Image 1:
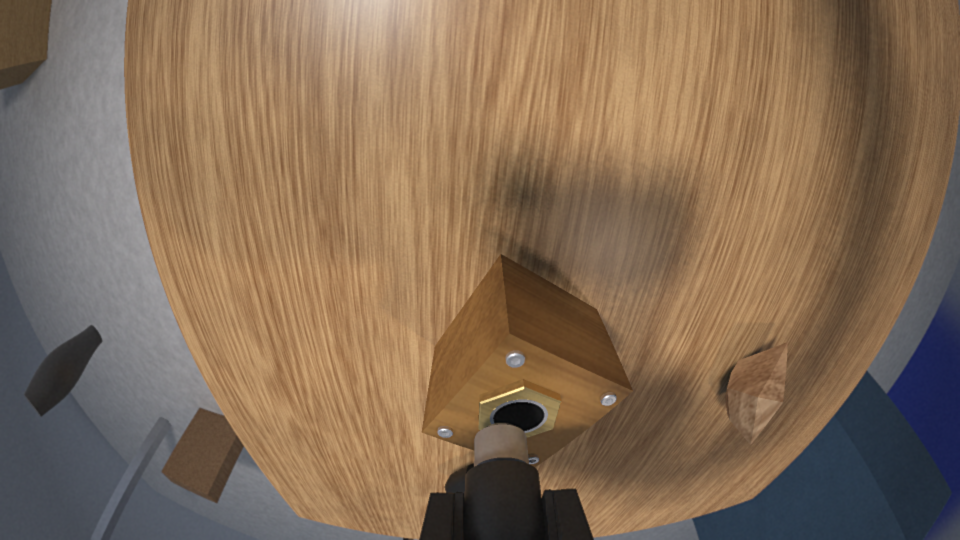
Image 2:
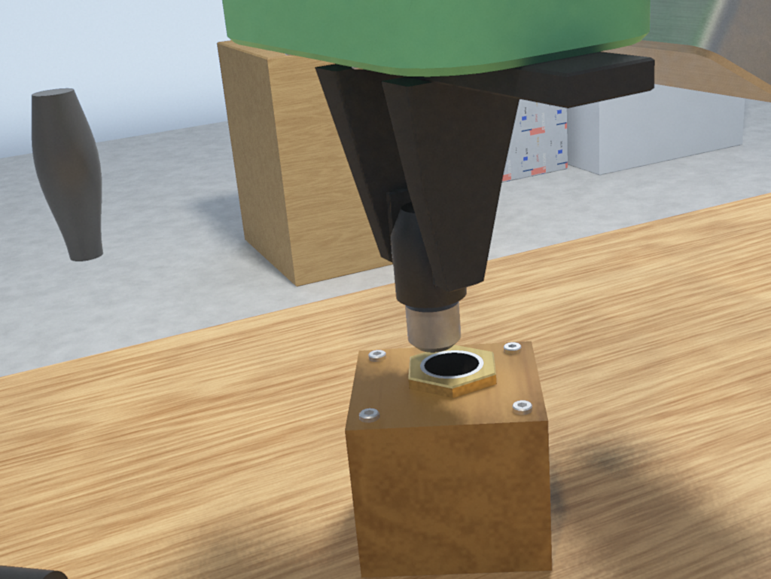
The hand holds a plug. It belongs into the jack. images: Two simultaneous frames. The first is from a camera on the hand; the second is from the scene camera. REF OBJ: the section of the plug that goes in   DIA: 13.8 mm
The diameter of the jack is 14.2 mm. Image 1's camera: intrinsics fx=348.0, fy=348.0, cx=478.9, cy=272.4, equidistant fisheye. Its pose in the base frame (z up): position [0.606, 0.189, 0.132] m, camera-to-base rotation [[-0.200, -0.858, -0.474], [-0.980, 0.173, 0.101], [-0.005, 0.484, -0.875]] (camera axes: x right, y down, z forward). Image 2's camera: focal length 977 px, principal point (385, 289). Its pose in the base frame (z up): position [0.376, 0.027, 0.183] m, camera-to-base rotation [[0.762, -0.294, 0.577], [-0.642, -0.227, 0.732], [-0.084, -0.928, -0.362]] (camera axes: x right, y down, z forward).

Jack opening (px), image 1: (518, 417)
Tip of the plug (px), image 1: (500, 433)
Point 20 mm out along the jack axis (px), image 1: (524, 481)
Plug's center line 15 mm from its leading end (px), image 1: (502, 481)
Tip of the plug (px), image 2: (434, 344)
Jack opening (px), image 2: (451, 364)
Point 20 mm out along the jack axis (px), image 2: (446, 291)
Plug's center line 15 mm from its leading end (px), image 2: (431, 290)
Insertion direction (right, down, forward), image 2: [0.08, 0.93, 0.36]
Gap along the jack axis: 4 mm
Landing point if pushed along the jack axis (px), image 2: (435, 358)
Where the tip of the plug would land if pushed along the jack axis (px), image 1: (499, 421)

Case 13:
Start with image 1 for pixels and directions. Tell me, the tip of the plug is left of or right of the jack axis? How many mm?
5 mm left

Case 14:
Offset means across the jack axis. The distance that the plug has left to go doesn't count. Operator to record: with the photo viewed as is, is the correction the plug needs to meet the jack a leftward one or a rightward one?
Rightward

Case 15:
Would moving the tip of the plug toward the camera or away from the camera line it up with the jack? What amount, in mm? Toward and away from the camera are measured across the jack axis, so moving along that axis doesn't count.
1 mm toward

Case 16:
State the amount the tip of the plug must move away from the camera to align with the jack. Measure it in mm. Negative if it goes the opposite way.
-1

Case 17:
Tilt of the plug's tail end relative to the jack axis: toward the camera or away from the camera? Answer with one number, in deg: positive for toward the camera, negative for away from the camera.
0
